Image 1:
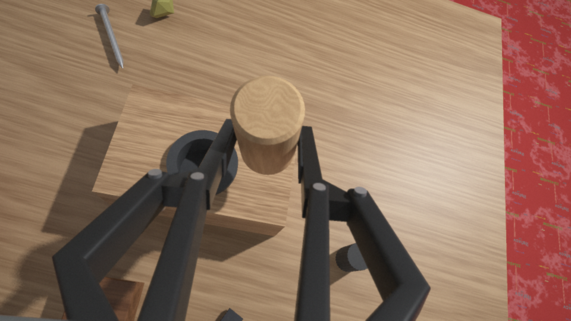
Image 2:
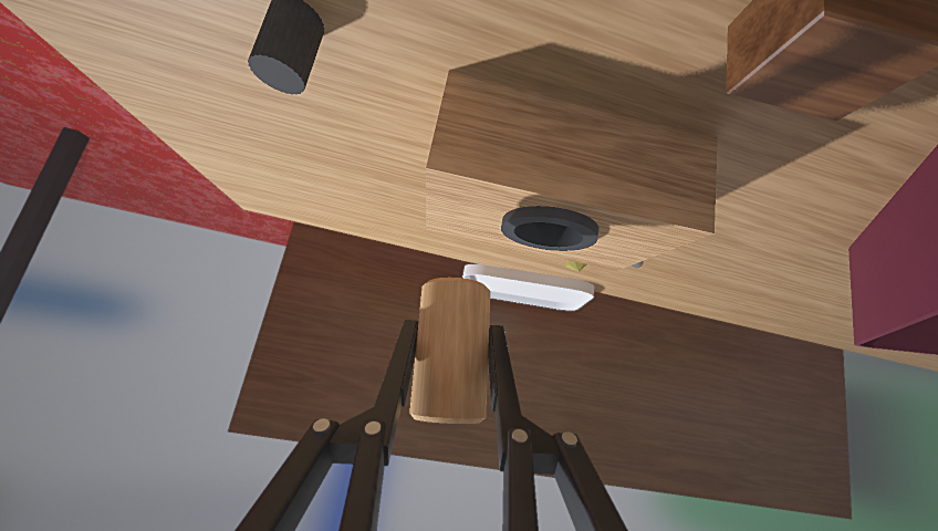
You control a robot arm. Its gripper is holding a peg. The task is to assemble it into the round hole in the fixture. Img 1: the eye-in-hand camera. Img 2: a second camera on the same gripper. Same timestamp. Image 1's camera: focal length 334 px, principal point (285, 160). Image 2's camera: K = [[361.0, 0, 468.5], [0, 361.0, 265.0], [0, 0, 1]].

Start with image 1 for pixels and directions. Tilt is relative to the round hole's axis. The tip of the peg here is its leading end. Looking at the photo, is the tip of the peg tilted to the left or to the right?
To the right.

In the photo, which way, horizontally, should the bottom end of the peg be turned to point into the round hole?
Left

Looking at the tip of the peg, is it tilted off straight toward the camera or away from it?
Away

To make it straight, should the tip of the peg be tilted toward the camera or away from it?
The tip should be tilted 5.3° toward the camera.
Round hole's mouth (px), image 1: (202, 161)
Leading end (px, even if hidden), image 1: (267, 149)
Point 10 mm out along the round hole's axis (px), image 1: (202, 156)
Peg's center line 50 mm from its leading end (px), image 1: (267, 114)
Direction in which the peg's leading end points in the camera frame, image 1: [-0.05, 0.27, 0.96]
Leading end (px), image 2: (456, 286)
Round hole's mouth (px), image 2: (547, 235)
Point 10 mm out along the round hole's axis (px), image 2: (544, 255)
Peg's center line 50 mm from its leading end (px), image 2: (448, 400)
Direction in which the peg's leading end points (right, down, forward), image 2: [0.05, -0.95, 0.32]
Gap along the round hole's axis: 32.4 mm
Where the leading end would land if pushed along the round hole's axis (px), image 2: (469, 221)
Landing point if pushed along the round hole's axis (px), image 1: (261, 167)
